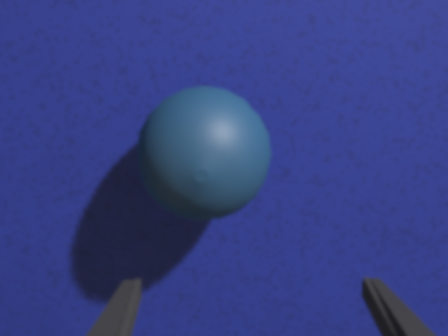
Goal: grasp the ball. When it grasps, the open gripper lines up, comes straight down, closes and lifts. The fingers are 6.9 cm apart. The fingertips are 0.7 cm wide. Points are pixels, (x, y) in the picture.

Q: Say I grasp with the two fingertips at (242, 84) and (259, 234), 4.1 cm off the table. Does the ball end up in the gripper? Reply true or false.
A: false
